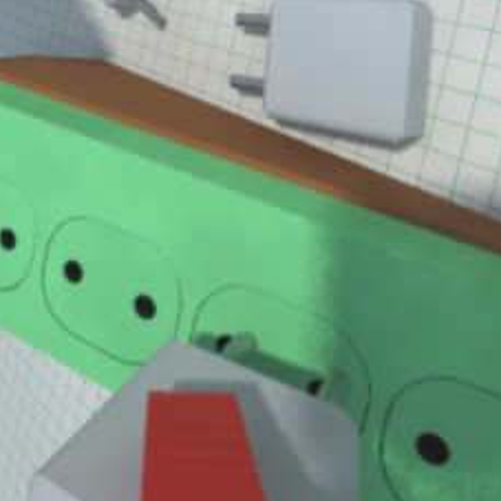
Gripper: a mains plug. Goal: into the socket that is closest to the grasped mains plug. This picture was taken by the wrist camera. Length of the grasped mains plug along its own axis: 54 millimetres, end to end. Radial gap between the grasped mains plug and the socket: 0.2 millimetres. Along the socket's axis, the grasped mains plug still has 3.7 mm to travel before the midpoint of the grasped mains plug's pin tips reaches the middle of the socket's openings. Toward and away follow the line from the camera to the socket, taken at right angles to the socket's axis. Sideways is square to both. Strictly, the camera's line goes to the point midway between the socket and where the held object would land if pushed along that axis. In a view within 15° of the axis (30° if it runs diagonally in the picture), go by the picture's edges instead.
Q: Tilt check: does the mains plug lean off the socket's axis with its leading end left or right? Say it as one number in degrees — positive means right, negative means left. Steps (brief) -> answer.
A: Leading end at (290, 359)
10 mm back along its center line: (270, 391)
If it were straight, that would be at (280, 387)
The difference has a component of 8.7 px left
At about 6.33 px/mm, that's 8.7 / 6.33 = 1.4 mm
Its tail end leans asin(1.4 / 10) = 8° that way, so its leading end points right
Final answer: 8

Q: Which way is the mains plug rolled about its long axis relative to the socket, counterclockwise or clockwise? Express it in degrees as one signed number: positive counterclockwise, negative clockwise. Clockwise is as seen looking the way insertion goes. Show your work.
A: Across its leading end, its midline runs from (236, 337) to (352, 384)
Matched to the socket, that would run from (236, 327) to (351, 395)
So it's rolled about 11° counterclockwise
Final answer: 11

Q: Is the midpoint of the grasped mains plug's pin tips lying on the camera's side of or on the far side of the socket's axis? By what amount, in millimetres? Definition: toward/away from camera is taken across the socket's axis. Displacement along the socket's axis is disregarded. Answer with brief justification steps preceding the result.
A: Leading end at (290, 359), socket at (273, 370)
Gap along the axis ≈ 3.7 mm
Pushed straight in, it lands at (294, 350)
Its miss has a component of 29.0 px towards the camera
Scale that way ≈ 4.74 px/mm
Offset = 29.0 / 4.74 = 6.1 mm
Final answer: 6.1 mm to the camera's side

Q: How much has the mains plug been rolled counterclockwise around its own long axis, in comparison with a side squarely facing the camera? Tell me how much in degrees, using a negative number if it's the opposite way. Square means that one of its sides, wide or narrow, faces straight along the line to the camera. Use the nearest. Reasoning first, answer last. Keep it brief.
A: Across its leading end, its midline runs from (236, 337) to (352, 384)
Square to the camera, that would run from (241, 314) to (345, 409)
So it's rolled about 28° counterclockwise
Final answer: 28

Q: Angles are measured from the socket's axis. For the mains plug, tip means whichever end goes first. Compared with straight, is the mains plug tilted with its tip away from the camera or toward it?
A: It's tilted with its tip toward the camera.
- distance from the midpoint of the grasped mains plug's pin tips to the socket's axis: 6.5 mm
